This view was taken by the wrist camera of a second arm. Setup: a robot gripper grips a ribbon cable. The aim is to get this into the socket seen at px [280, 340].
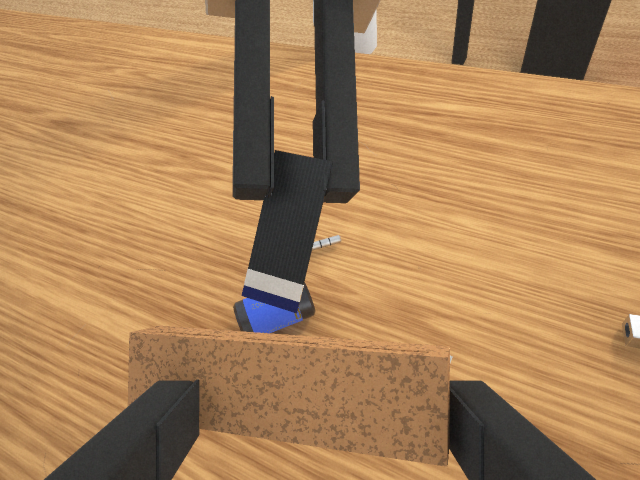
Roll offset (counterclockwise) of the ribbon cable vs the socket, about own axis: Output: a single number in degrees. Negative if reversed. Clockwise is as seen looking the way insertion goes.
0.8
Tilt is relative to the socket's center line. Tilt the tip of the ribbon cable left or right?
Right
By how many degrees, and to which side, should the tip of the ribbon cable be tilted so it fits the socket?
12.1° to the right
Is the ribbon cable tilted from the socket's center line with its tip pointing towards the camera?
no
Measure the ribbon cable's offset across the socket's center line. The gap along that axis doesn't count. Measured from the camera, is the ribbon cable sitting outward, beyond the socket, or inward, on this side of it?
Outward
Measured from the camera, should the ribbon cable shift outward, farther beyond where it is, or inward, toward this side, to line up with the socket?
Inward
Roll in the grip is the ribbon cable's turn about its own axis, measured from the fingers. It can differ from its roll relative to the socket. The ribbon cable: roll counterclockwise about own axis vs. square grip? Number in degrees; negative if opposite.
-30.2
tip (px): (268, 304)
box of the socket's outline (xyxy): [243, 337, 318, 344]
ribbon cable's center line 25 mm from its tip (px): (285, 234)
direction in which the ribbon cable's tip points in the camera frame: [-0.23, 0.97, 0.07]
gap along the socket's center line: 0.0075 m
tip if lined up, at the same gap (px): (280, 314)
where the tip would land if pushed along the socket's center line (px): (268, 326)
